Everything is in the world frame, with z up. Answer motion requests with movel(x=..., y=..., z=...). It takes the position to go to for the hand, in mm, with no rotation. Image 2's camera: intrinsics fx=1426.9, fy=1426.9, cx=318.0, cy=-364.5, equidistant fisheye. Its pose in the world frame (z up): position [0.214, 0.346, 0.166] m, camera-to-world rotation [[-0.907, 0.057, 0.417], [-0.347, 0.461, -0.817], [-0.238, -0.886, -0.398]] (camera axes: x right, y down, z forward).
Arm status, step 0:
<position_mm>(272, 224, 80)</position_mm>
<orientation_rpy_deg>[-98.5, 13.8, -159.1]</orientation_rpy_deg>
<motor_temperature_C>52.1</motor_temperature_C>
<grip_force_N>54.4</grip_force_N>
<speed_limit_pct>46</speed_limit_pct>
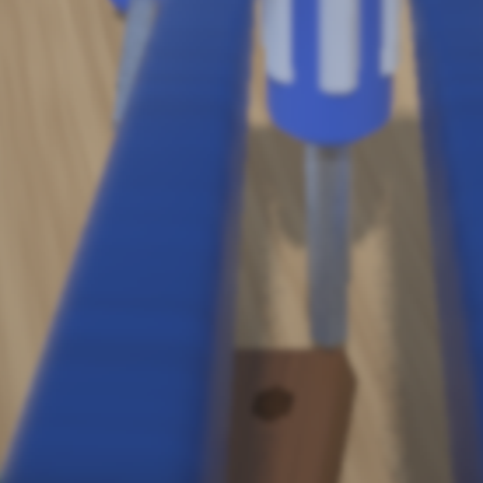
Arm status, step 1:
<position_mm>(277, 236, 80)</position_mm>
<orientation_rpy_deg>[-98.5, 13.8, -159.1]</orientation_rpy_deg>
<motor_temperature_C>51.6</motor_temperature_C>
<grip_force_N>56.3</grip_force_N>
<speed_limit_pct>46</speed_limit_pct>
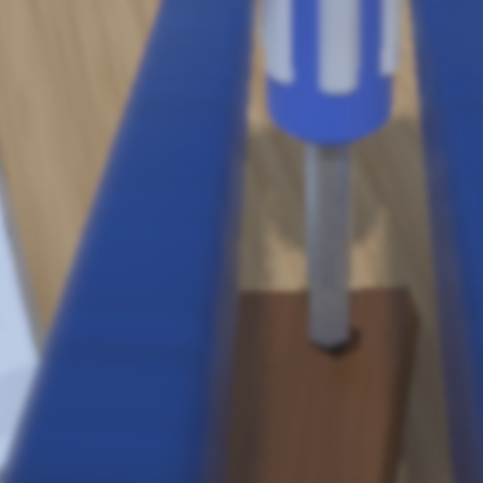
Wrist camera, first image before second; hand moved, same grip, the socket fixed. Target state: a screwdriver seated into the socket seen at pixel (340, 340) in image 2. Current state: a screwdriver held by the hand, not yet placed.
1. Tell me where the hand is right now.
(277, 236, 80)
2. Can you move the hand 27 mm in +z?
movel(x=277, y=236, z=107)
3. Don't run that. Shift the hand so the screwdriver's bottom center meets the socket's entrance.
movel(x=277, y=234, z=76)
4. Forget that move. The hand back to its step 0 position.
movel(x=272, y=224, z=80)
